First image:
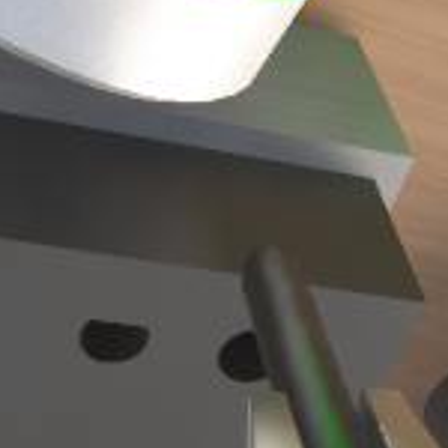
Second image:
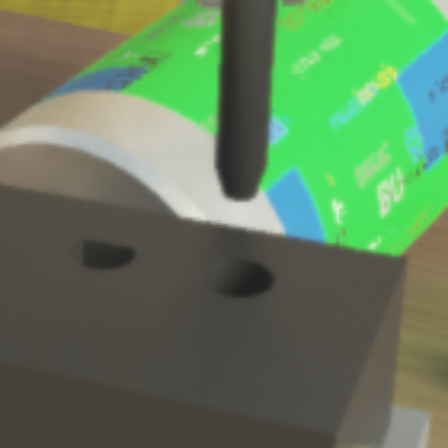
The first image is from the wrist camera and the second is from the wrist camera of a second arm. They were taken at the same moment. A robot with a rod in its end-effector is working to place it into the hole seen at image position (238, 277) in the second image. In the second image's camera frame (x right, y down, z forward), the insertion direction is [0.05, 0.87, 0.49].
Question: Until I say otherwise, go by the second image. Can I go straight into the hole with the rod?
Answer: No. Swing the rod's back end 6 degrees closer to the camera, pivoting on its tip. Shift the rod 19 mm closer to the camera. Then slide it straight in.
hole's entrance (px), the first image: (253, 356)
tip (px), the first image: (265, 260)
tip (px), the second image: (239, 194)
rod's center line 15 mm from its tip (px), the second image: (244, 98)
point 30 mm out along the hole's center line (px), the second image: (248, 83)
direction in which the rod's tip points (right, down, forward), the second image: [0.03, 0.91, 0.40]
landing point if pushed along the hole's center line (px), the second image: (238, 209)
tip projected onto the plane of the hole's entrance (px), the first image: (262, 247)
